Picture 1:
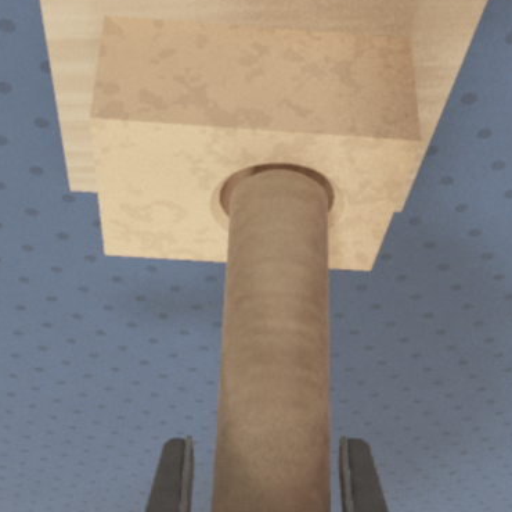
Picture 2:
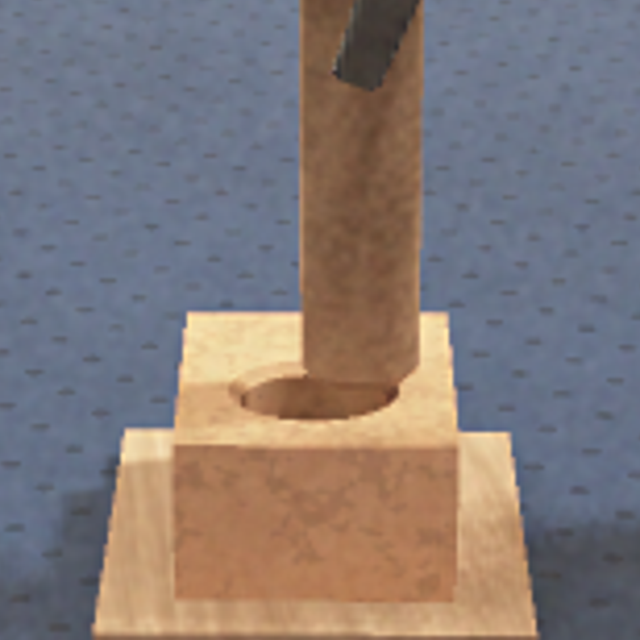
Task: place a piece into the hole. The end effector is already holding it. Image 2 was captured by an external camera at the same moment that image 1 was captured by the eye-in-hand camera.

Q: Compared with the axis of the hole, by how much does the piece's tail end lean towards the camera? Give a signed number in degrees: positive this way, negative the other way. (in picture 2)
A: -1
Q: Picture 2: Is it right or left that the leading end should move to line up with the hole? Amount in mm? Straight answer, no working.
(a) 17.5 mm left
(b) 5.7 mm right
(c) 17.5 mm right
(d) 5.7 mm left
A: d
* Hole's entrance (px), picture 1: (276, 206)
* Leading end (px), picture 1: (279, 193)
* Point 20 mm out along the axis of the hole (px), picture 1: (276, 317)
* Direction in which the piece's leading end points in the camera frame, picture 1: [0.04, -0.87, 0.48]
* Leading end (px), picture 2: (359, 376)
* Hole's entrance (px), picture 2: (313, 389)
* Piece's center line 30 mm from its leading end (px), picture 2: (361, 139)
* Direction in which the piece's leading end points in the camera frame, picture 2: [0.02, 0.92, 0.40]
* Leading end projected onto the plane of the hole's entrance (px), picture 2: (359, 389)
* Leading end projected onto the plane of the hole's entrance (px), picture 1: (279, 184)
